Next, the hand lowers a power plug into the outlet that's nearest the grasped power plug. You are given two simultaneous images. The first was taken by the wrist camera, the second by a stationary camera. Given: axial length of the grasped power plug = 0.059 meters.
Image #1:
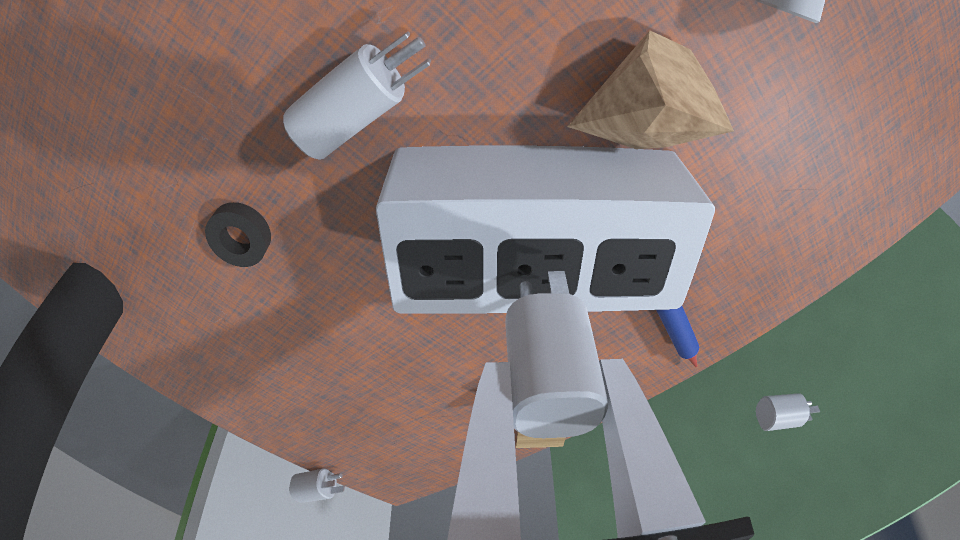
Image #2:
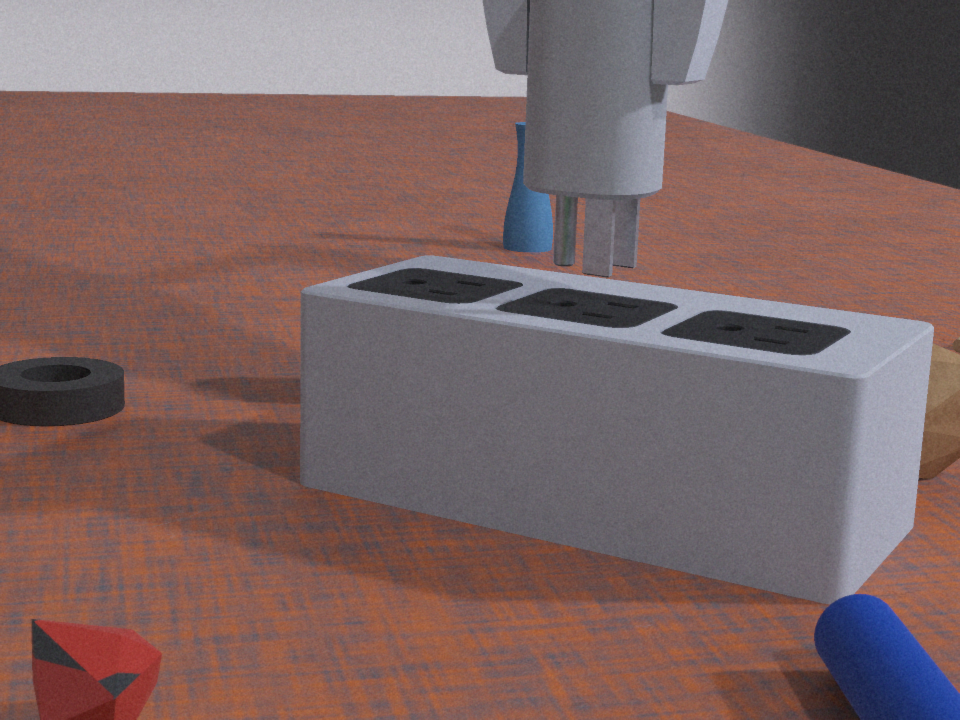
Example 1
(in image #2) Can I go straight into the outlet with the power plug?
Yes. It's lined up and straight, so slide it straight in.
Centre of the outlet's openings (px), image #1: (539, 270)
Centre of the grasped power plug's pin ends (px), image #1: (540, 284)
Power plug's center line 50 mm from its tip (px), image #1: (556, 394)
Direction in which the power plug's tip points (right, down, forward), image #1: [-0.01, -0.65, 0.76]
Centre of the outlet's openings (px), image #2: (587, 306)
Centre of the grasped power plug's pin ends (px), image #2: (588, 268)
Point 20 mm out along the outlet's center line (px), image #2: (591, 215)
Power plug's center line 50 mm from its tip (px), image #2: (599, 32)
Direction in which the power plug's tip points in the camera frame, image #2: [-0.03, 0.97, 0.25]
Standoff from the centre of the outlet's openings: 8.6 mm
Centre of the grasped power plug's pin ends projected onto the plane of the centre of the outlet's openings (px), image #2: (586, 306)
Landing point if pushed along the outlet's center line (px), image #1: (538, 270)
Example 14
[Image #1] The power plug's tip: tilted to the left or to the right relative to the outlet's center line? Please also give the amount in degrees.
Left, 0.1°
